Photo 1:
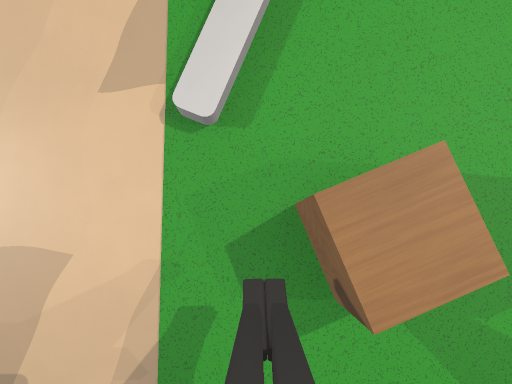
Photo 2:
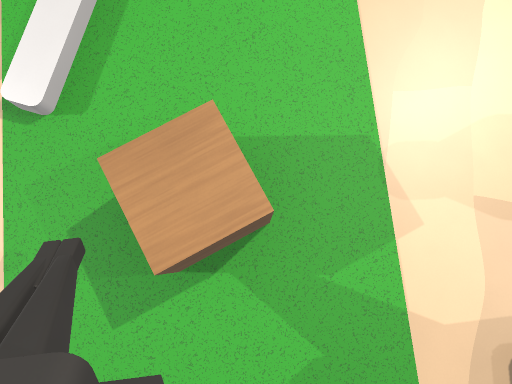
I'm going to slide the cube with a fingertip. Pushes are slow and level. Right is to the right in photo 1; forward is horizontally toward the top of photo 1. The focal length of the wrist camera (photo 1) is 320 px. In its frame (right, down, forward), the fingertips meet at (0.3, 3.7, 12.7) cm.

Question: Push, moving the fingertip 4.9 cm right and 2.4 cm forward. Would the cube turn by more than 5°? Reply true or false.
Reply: true

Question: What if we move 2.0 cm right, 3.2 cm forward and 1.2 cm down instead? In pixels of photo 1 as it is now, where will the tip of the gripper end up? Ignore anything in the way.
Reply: (306, 206)

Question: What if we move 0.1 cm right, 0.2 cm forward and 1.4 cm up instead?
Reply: (268, 285)

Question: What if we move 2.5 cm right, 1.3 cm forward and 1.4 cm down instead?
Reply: (318, 249)

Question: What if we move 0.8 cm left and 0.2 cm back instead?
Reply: (244, 290)

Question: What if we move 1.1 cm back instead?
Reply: (263, 314)

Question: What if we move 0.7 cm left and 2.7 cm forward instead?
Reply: (246, 216)
